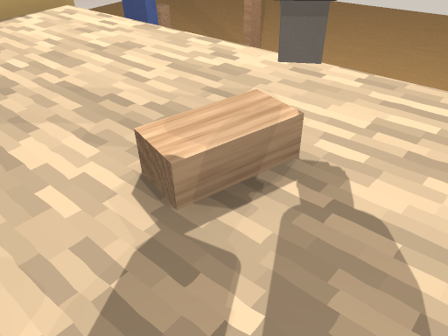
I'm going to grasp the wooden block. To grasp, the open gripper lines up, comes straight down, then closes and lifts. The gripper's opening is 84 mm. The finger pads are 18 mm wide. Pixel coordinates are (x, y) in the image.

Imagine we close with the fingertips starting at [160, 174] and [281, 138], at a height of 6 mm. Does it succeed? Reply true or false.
false
